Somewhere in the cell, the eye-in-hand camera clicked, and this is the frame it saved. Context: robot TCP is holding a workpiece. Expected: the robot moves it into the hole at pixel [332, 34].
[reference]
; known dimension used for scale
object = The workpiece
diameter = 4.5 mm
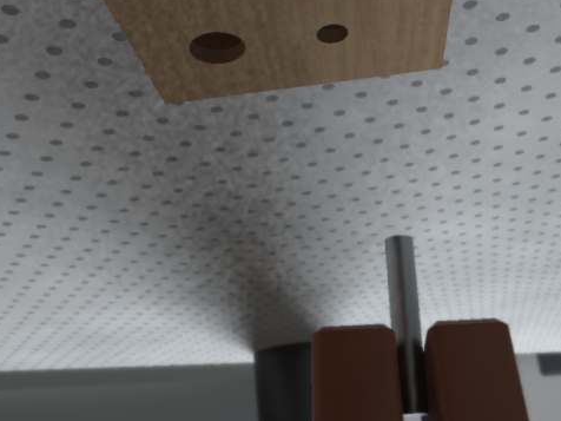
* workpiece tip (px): (399, 240)
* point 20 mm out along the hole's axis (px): (346, 136)
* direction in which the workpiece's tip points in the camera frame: [-0.06, -0.91, 0.42]
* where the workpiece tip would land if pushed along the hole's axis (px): (367, 47)
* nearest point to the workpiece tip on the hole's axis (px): (360, 234)
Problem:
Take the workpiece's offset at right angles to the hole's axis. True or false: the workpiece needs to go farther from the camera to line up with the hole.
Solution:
False
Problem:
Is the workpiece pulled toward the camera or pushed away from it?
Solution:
pushed
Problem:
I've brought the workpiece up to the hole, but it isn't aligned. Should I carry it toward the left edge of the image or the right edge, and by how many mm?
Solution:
The left edge, 5.8 mm
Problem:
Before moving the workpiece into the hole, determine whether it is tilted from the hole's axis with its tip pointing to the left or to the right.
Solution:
right
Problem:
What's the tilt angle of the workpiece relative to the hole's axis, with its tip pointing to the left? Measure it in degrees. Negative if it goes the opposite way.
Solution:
-4.5
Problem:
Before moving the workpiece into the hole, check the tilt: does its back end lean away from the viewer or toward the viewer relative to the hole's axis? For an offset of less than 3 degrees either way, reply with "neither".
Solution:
neither
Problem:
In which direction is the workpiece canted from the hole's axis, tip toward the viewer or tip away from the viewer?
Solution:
away
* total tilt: 5.0 degrees
